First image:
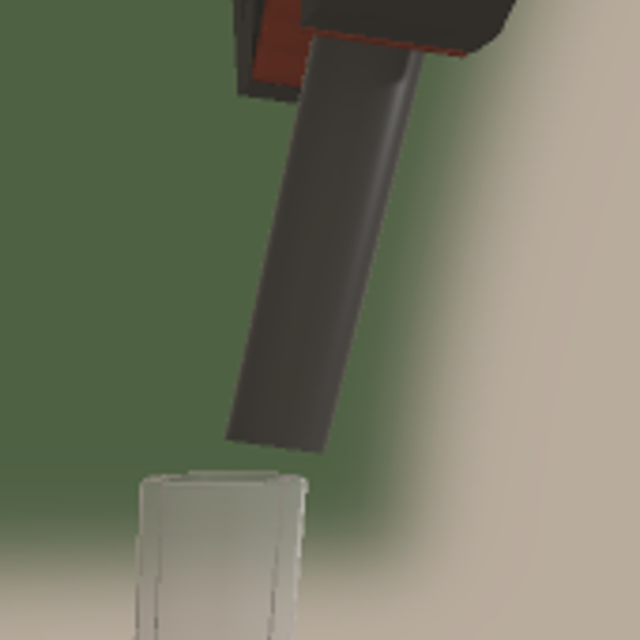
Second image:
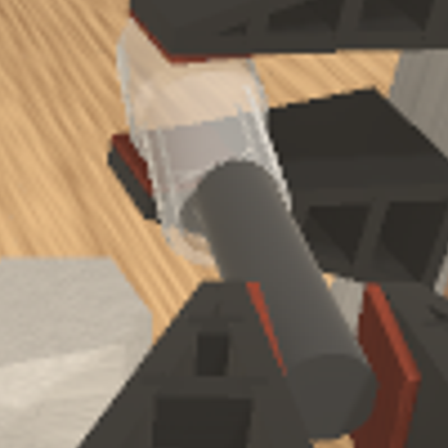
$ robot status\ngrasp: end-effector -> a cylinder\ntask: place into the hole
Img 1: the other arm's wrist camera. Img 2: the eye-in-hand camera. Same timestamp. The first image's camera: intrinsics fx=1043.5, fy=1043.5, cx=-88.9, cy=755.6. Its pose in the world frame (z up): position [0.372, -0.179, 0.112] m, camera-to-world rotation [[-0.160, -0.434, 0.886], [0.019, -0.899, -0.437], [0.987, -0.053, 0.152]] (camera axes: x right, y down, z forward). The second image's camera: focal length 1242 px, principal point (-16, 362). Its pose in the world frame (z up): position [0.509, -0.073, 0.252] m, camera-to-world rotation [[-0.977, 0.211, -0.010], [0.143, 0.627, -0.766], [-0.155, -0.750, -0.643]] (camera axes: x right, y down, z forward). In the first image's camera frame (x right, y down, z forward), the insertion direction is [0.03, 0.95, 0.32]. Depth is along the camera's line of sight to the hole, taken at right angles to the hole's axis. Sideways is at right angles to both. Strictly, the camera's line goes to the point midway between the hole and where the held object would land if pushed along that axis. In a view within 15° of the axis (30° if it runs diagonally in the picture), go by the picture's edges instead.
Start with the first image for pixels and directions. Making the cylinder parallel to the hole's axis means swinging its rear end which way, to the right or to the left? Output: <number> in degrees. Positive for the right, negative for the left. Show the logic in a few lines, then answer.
Tip at (273, 447)
30 mm back along its center line: (353, 108)
If it were straight, that would be at (300, 105)
The difference has a component of 55.0 px to the right
At about 11.77 px/mm, that's 55.0 / 11.77 = 4.7 mm
Its rear end leans asin(4.7 / 30) = 9° that way, so its tip points to the left
Final answer: -9
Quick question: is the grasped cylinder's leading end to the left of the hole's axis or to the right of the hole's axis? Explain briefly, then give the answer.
Tip at (273, 447), hole at (222, 477)
Gap along the axis ≈ 2.8 mm
Pushed straight in, it lands at (271, 476)
Its miss has a component of 49.3 px to the right
Scale that way ≈ 10.32 px/mm
Offset = 49.3 / 10.32 = 4.8 mm
Final answer: Right
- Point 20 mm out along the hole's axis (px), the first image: (235, 261)
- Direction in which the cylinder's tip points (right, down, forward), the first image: [-0.13, 0.94, 0.32]
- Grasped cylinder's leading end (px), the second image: (234, 196)
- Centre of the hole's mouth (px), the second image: (226, 217)
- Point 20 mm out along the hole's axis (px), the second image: (255, 320)
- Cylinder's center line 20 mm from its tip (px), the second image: (270, 277)
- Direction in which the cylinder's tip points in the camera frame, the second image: [-0.02, -0.54, 0.84]
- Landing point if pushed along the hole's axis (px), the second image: (230, 183)
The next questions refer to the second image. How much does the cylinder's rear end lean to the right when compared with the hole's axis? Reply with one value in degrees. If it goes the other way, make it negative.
3
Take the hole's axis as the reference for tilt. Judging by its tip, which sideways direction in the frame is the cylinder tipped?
Left
